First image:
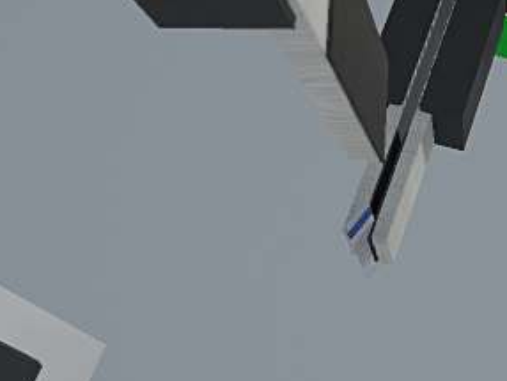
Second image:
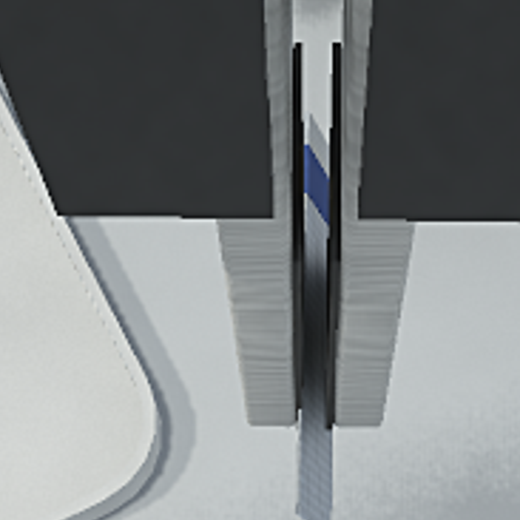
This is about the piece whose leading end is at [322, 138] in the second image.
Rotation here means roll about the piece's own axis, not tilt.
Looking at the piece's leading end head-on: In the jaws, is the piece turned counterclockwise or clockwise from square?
Clockwise
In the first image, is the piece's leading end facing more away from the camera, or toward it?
Toward
